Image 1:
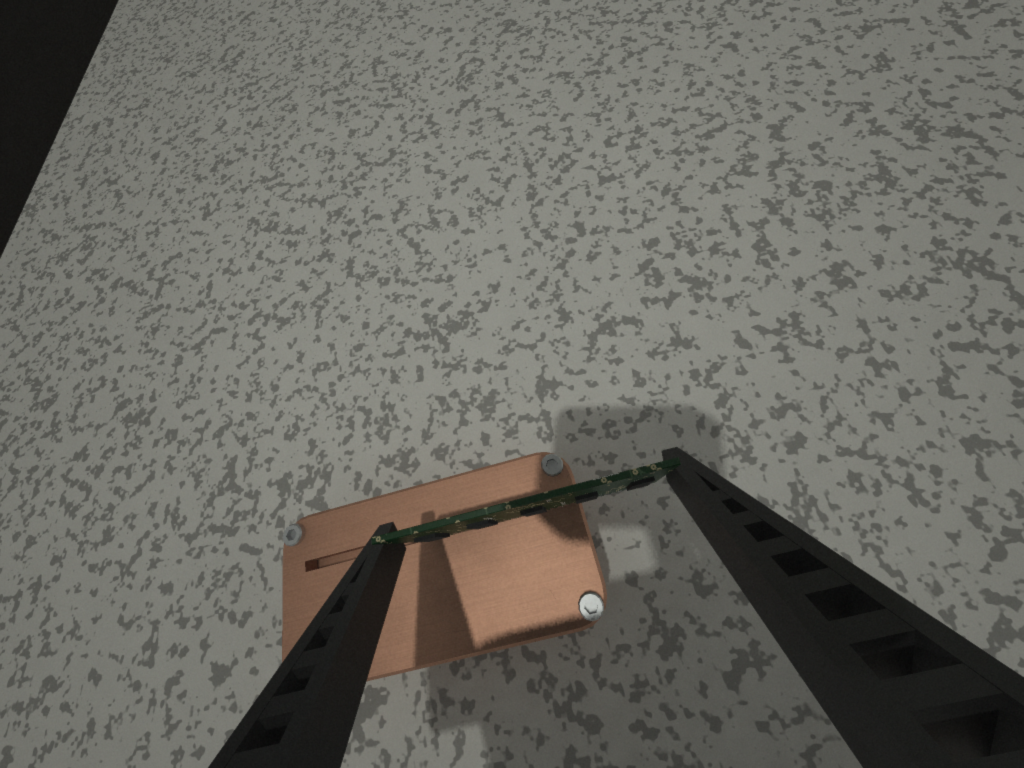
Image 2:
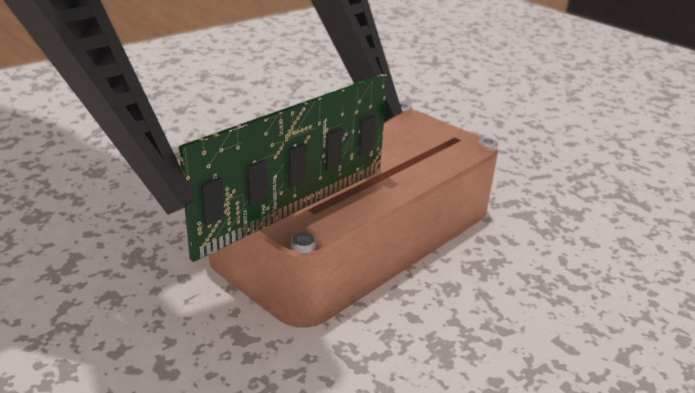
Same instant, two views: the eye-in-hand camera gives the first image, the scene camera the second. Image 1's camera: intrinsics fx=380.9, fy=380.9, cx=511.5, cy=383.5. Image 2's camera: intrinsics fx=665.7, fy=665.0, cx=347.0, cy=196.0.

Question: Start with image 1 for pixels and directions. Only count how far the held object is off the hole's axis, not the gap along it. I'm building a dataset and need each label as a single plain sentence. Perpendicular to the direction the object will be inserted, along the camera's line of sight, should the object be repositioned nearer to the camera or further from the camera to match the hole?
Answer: It should be repositioned further from the camera.
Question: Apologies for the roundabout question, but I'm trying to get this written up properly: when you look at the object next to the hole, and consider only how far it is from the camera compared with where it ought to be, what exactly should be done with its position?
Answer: Move it farther from the camera
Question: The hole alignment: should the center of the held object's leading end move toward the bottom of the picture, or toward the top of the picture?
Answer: Down
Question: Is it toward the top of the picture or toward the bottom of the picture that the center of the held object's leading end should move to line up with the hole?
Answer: Down
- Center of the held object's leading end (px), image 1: (537, 510)
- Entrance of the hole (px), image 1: (411, 538)
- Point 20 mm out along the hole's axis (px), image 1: (379, 540)
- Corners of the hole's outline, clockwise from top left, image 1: (305, 561), (520, 504), (522, 515), (305, 572)
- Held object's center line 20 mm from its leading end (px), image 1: (528, 505)
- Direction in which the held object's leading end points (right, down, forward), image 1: [0.17, 0.36, 0.92]
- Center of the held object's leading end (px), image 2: (295, 210)
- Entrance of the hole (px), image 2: (392, 171)
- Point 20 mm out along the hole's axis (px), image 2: (397, 116)
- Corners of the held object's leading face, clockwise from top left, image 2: (194, 257), (373, 171), (376, 173), (198, 260)
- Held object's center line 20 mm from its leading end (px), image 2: (295, 149)
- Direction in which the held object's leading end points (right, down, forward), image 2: [-0.05, 0.85, 0.53]
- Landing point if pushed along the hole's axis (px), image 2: (295, 216)
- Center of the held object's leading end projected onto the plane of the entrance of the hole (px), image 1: (538, 510)
